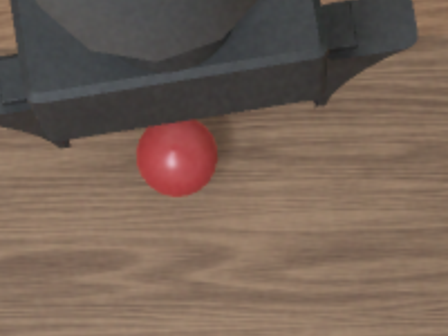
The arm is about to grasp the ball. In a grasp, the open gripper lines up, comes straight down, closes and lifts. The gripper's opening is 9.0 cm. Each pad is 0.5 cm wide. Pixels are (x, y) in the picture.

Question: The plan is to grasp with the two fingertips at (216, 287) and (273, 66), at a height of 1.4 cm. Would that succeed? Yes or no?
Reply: No
